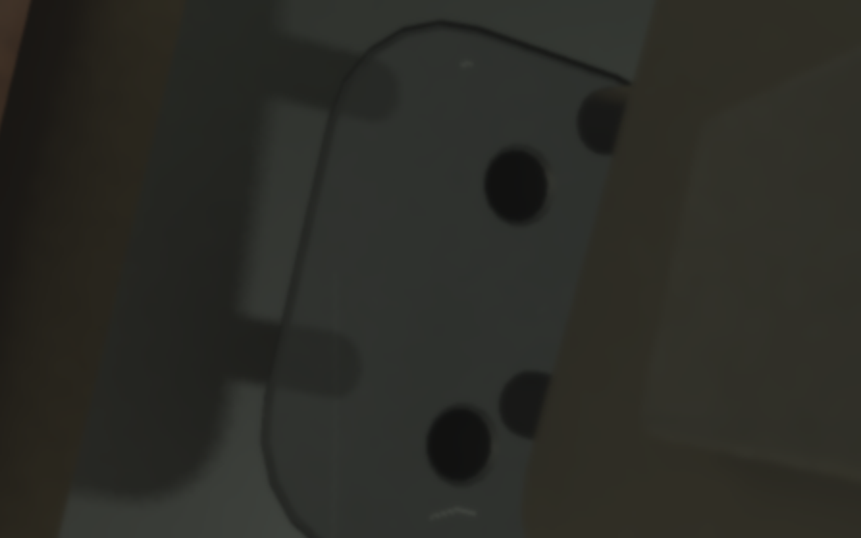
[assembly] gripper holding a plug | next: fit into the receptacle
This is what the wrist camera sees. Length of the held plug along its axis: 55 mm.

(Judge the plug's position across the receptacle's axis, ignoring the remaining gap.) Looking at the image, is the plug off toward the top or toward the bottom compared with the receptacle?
It's off toward the top of the image.

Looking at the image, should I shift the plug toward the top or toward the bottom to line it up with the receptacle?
Shift it toward the bottom of the image.

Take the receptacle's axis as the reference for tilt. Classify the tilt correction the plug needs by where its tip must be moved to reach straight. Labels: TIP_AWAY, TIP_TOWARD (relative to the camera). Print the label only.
TIP_TOWARD

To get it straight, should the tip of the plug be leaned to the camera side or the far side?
Lean it 2° to the camera side.

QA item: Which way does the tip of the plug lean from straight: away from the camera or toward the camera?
The tip leans 2° away from the camera.

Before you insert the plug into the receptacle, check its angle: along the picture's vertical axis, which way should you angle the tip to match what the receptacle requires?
Down

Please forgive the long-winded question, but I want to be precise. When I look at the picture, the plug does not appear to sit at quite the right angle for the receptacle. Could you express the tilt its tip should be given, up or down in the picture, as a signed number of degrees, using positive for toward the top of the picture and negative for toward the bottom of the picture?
-5°

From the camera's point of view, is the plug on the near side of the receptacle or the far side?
The near side.

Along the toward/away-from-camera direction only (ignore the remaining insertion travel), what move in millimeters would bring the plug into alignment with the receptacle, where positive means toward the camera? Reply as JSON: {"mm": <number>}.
{"mm": -0.8}

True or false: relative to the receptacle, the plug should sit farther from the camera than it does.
True
